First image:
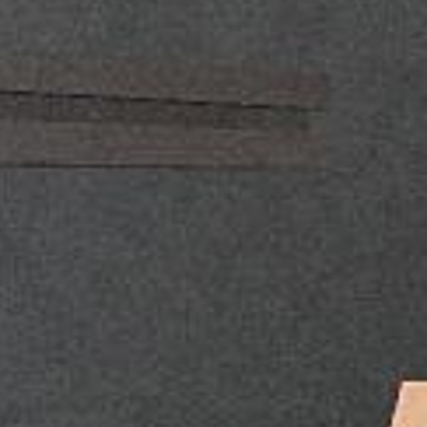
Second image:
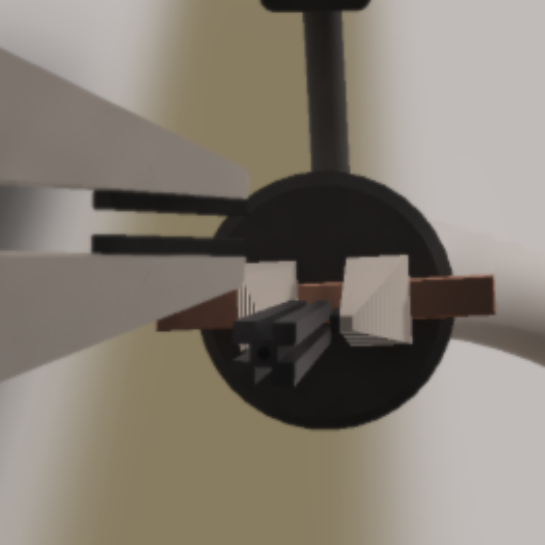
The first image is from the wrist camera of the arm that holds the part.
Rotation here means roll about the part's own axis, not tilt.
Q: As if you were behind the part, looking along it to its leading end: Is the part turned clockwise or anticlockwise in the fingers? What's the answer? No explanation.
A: Anticlockwise

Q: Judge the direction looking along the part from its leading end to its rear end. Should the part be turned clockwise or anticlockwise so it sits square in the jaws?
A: Anticlockwise
